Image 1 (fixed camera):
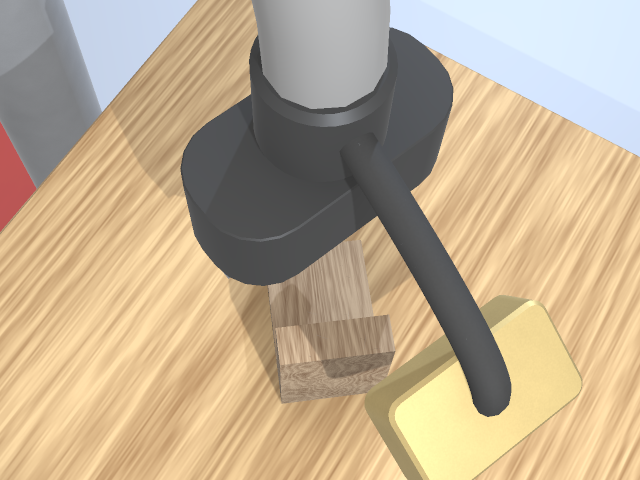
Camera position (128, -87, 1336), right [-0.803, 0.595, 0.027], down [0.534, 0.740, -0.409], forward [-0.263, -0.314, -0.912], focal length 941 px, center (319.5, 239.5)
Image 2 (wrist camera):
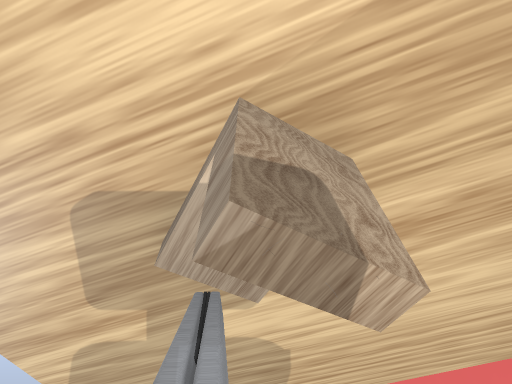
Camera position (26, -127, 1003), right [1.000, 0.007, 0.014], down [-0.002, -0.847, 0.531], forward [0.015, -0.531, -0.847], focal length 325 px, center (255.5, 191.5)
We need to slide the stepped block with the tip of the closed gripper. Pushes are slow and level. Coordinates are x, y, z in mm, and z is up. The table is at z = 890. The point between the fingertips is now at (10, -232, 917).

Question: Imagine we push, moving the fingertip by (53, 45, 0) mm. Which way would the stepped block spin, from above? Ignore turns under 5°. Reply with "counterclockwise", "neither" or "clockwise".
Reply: counterclockwise

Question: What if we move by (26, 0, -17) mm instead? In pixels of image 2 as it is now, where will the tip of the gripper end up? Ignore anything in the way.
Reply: (273, 272)

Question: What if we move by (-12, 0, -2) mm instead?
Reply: (180, 298)

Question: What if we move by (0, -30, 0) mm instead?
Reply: (214, 348)

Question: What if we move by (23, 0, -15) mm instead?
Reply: (266, 274)

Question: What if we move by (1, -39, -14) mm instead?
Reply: (219, 331)

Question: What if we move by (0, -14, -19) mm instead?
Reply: (215, 289)
